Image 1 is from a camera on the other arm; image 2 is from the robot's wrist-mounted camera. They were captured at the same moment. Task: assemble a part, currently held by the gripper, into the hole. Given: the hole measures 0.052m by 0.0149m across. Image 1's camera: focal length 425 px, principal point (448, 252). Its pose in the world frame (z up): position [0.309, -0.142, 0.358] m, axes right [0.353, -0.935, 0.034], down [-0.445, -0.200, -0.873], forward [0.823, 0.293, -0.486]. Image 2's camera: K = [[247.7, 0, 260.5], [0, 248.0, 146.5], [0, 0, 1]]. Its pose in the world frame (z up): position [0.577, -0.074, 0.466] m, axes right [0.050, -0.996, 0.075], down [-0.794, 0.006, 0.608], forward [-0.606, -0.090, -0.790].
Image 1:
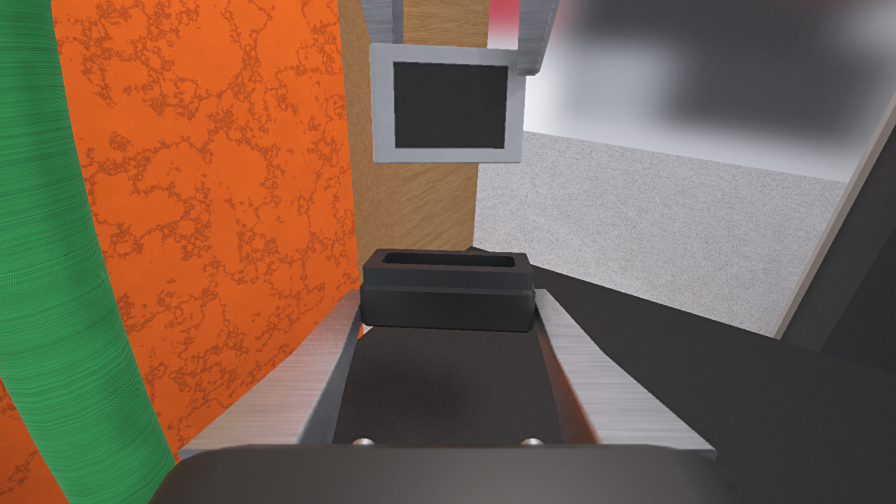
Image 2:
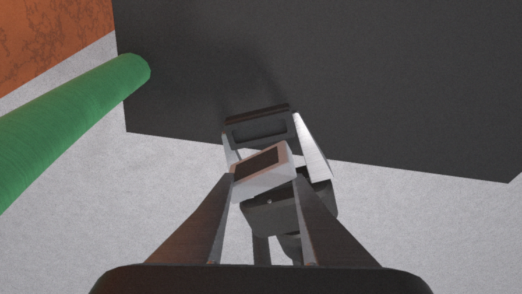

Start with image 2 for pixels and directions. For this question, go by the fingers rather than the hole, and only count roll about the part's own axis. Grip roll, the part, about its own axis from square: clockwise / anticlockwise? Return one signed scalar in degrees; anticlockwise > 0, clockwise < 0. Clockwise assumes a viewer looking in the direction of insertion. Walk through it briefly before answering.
Across its leading end, its midline runs from (234, 171) to (288, 146)
Square in the fingers, that would run from (229, 159) to (291, 159)
So it's rolled about 28° anticlockwise
Answer: 28
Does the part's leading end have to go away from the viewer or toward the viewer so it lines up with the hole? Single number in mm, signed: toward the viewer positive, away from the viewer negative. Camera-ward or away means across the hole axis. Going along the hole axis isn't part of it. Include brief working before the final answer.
Image 2: leading end at (260, 159), hole at (259, 131)
Image 1: leading end at (447, 162), hole at (448, 259)
Let g be the gap along the axis, d the offset away from image 2's camera, and s the offset to the right in image 2
s ≈ 1.9 mm
In image 2 it looks 22.5 mm out along the axis: 0.38 g + 0.93 d - 0.01 s = 22.5
In image 1 it looks 34.3 mm out along the axis: 0.96 g - 0.28 d - 0.1 s = 34.3
Solving: g = 38.4 mm, d = 8.5 mm
Answer: 8.5
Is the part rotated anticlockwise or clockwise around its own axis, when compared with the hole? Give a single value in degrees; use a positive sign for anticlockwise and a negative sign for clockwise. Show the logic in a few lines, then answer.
Across its leading end, its midline runs from (234, 171) to (288, 146)
Matched to the hole, that would run from (231, 165) to (290, 153)
So it's rolled about 14° anticlockwise
Answer: 14
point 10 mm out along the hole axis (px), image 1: (449, 235)
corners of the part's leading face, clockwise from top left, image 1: (374, 160), (509, 160), (521, 163), (375, 163)
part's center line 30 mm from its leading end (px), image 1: (448, 70)
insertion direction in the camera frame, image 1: [-0.01, 0.96, 0.28]
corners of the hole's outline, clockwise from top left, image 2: (230, 130), (284, 118), (288, 132), (235, 144)
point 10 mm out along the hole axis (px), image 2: (259, 135)
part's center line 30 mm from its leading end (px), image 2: (259, 179)
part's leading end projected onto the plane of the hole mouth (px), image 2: (261, 140)
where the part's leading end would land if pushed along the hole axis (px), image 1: (445, 266)
